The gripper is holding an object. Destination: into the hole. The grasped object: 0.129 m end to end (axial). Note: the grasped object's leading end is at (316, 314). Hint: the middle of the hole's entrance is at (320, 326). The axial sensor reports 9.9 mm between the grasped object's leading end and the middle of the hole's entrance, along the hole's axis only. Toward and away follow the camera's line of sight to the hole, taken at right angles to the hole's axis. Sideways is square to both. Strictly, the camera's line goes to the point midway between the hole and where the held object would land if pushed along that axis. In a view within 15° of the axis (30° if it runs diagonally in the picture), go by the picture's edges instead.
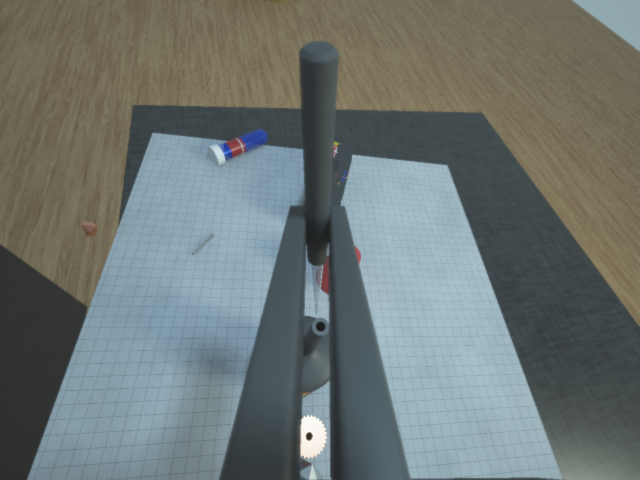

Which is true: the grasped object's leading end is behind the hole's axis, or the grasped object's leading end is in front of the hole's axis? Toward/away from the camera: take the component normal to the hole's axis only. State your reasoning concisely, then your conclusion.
Tip at (316, 314), hole at (320, 326)
Gap along the axis ≈ 9.9 mm
Pushed straight in, it lands at (313, 319)
Its miss has a component of 2.2 px away from the viewer
Scale that way ≈ 1.76 px/mm
Offset = 2.2 / 1.76 = 1.2 mm
So: behind
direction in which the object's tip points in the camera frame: [-0.02, 0.60, 0.80]
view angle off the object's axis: 22 degrees
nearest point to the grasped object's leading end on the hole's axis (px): (324, 321)
